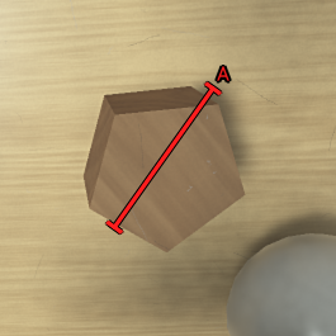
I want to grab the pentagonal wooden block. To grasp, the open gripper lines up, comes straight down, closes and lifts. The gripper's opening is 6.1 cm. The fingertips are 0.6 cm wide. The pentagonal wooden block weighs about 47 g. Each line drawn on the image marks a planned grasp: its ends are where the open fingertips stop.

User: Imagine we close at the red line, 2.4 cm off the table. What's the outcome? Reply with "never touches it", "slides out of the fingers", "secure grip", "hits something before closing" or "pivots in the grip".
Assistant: secure grip
